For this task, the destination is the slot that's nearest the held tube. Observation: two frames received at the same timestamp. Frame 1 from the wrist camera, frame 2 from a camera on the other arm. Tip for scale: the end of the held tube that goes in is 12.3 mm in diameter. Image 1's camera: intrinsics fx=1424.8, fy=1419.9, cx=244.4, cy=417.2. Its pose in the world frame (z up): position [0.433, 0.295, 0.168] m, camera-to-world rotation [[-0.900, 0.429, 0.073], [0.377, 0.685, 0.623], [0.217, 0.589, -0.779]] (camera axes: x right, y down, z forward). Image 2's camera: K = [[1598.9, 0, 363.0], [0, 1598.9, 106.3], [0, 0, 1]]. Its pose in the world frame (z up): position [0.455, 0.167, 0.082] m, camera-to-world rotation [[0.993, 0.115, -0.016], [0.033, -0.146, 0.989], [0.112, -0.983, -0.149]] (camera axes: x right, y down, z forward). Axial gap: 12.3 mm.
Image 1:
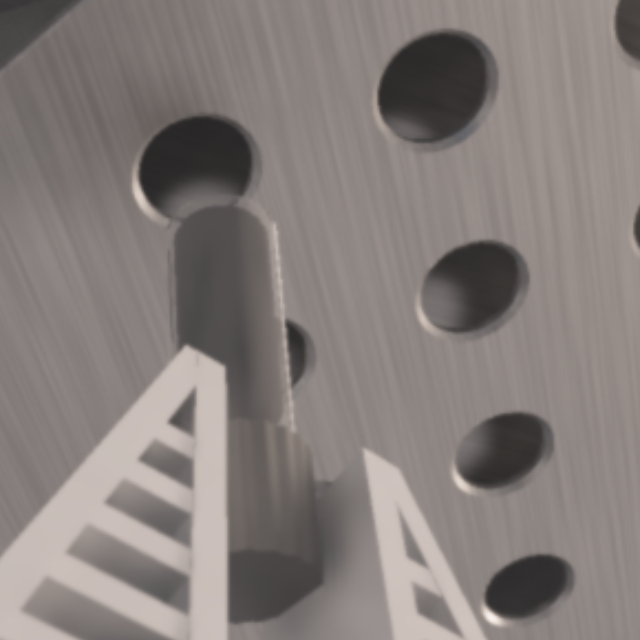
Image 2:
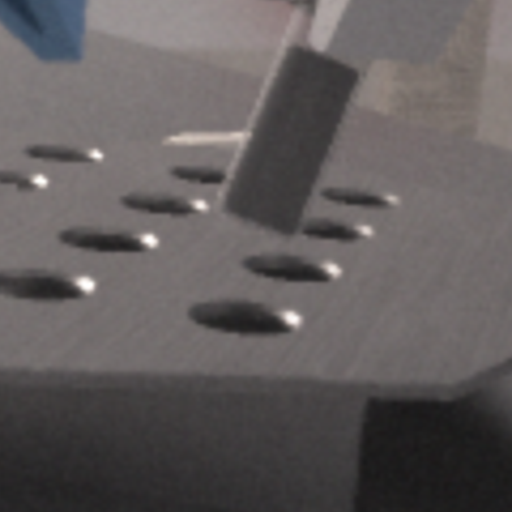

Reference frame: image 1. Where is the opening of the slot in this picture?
(197, 174)
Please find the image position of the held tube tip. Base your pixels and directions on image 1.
(220, 228)
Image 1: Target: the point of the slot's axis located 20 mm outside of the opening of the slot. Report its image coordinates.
(233, 259)
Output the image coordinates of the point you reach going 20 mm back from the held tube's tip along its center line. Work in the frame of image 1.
(229, 375)
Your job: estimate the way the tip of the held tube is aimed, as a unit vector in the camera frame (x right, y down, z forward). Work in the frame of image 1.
[-0.06, -0.83, 0.55]
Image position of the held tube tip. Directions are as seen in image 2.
(254, 228)
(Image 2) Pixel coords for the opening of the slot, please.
(244, 317)
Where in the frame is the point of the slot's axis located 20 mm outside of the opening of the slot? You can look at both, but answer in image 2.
(259, 173)
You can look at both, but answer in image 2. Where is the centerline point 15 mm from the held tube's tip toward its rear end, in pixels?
(296, 126)
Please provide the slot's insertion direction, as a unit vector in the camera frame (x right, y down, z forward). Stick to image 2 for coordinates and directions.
[-0.11, 0.98, 0.15]
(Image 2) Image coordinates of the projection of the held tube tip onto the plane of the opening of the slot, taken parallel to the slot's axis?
(245, 316)
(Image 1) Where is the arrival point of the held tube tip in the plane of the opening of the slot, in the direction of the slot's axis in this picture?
(199, 177)
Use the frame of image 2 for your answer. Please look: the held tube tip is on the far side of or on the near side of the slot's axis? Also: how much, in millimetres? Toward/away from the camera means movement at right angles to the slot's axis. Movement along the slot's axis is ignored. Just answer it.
far side, 0.5 mm
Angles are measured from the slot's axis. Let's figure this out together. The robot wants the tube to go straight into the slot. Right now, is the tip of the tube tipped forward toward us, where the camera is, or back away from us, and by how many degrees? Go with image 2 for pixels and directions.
Forward toward us, 14 degrees.
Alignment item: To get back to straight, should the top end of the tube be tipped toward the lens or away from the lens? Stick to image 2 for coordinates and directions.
The top end should be tipped 14° toward the lens.
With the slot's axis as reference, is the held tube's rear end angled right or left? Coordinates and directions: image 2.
right
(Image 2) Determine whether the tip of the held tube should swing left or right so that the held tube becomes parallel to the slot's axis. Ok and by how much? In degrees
right, 16°
